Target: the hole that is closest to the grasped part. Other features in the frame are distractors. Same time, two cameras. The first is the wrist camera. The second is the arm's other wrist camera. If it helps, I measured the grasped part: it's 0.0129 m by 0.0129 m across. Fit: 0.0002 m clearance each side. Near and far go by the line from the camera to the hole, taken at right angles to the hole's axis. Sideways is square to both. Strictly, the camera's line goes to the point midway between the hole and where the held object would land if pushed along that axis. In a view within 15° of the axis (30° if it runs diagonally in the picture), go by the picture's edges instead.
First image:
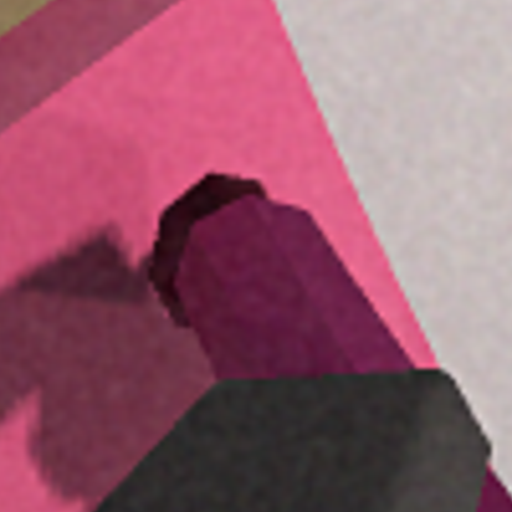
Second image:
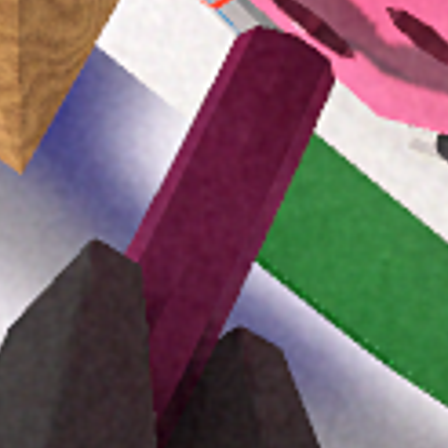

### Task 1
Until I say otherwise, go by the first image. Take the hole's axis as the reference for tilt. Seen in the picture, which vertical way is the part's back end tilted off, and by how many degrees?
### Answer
Down, 15°
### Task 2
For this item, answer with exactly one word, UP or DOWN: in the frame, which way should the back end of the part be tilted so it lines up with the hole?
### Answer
UP
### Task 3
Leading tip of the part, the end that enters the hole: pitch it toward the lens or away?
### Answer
Toward the lens
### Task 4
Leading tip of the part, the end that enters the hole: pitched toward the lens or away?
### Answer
Away
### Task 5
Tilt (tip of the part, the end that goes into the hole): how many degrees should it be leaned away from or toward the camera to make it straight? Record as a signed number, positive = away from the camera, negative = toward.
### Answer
-17°
